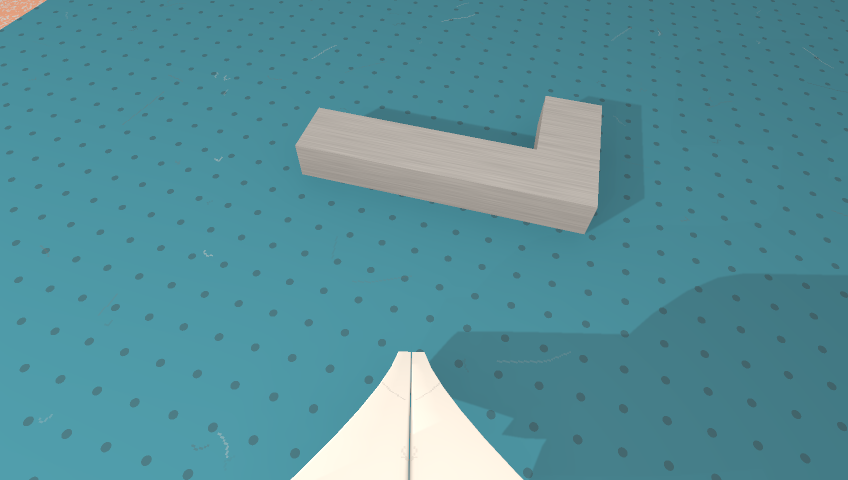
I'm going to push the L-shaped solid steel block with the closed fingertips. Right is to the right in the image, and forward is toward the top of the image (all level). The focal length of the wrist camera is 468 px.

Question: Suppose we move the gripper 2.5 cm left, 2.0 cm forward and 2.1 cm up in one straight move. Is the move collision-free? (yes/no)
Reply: yes

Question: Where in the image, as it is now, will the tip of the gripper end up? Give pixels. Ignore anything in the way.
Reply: (313, 258)

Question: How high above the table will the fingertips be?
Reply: 2.6 cm

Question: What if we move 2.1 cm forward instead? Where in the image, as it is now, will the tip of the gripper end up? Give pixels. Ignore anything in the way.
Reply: (412, 299)

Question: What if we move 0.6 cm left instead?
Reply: (388, 369)

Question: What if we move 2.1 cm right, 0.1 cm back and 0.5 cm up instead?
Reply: (493, 366)

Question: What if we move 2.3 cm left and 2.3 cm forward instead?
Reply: (333, 293)

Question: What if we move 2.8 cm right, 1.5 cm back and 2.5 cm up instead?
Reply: (549, 396)

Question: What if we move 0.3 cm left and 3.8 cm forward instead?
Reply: (402, 251)
